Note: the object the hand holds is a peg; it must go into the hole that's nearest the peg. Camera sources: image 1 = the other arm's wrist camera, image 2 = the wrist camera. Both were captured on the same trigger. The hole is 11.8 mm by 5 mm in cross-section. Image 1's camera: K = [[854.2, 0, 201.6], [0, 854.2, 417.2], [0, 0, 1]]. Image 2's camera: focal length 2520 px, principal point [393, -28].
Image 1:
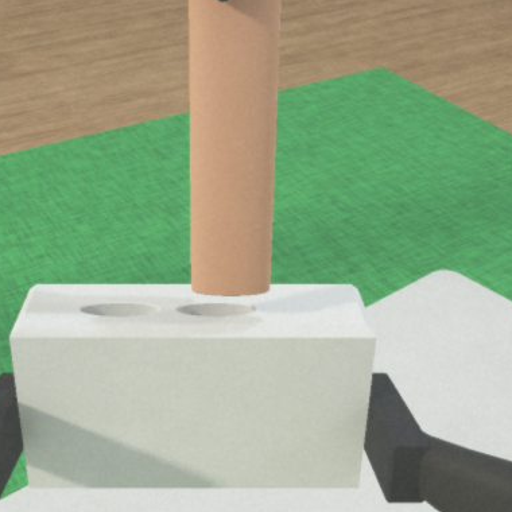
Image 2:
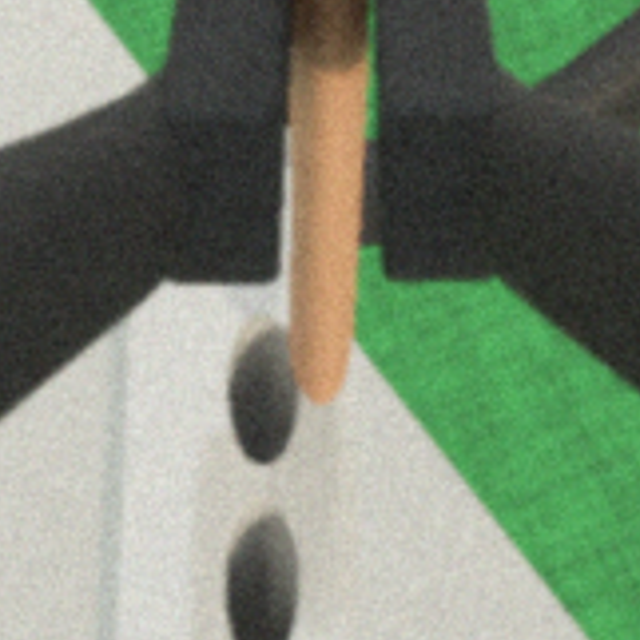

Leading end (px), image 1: [230, 291]
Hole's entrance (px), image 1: [216, 308]
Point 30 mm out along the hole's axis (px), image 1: [218, 99]
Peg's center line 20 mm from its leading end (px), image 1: [232, 147]
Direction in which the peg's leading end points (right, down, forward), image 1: [0.00, 0.88, 0.48]
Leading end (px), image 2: [320, 333]
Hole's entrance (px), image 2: [263, 386]
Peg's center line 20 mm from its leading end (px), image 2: [325, 183]
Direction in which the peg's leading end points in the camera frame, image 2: [-0.04, 0.59, 0.81]
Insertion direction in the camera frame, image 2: [-0.09, 0.59, 0.80]
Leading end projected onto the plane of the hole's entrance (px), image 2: [316, 362]
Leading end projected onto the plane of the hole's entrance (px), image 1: [229, 319]

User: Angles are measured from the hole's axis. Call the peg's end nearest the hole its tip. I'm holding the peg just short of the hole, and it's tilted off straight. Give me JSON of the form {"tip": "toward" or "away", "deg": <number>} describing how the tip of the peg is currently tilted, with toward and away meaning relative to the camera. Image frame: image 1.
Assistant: {"tip": "toward", "deg": 3}

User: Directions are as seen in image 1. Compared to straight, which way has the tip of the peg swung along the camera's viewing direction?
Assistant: Toward the camera

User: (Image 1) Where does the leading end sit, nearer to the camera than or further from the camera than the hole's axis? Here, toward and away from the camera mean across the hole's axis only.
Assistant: Nearer

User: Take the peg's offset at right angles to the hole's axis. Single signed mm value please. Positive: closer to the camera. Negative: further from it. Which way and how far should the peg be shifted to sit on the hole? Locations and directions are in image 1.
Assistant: -3.7

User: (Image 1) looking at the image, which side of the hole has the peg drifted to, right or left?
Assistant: right

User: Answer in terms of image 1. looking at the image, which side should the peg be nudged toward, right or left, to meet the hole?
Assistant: left

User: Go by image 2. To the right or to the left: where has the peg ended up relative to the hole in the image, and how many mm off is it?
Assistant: To the right, 3.5 mm

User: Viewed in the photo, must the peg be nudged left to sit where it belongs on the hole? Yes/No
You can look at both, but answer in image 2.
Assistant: Yes
